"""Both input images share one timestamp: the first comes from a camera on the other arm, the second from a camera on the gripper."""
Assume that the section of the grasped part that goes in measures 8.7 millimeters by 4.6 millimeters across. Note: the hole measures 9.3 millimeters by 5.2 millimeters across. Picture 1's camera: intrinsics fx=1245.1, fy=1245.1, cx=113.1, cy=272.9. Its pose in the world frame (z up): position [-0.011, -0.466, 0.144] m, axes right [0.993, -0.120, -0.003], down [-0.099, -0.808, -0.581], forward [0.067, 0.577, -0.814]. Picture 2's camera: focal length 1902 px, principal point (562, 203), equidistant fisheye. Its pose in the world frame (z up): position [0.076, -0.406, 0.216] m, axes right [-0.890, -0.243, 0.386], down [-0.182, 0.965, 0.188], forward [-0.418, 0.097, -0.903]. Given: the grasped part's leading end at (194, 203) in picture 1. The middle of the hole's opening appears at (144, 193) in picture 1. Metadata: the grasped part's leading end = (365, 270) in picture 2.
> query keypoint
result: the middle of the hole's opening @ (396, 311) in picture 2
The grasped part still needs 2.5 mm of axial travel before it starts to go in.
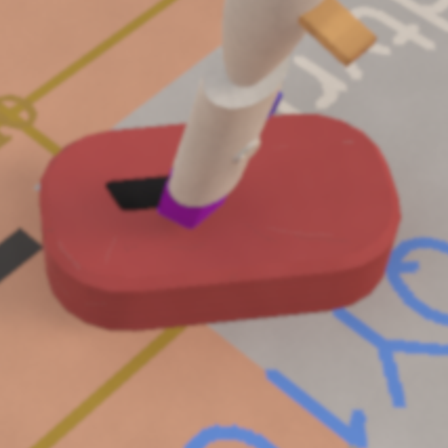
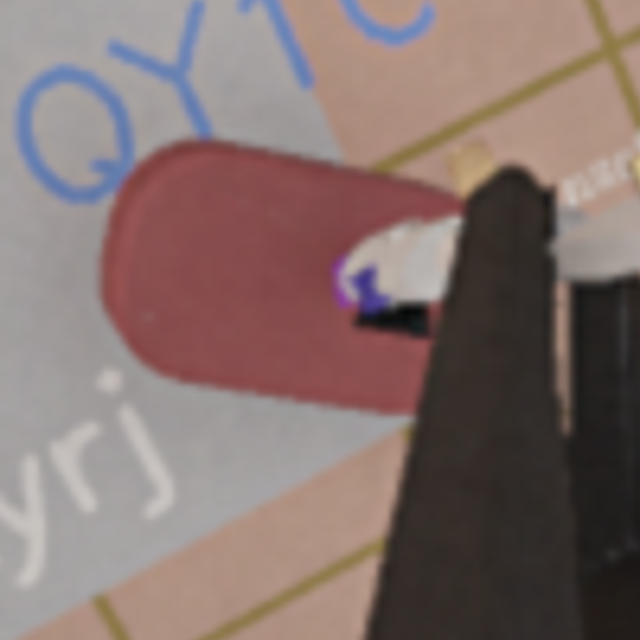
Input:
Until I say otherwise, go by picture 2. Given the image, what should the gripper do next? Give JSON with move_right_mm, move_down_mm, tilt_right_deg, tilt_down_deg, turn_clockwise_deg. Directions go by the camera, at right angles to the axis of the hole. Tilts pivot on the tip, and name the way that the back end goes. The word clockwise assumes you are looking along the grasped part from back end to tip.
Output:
{"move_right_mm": 4.2, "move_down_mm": 5.6, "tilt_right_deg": 0, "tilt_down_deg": 15, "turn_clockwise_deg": 37}
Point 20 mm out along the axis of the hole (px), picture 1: (147, 78)
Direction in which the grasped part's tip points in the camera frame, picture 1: [-0.10, 0.37, 0.92]
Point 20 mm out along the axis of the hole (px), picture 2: (458, 359)
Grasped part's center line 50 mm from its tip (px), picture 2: (529, 246)
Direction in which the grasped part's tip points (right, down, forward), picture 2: [-0.37, 0.07, 0.93]
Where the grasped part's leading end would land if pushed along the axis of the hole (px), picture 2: (358, 265)
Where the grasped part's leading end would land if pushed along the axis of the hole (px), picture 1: (193, 216)
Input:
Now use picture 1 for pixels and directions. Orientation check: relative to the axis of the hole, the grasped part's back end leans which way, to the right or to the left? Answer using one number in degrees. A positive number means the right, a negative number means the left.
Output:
6.9
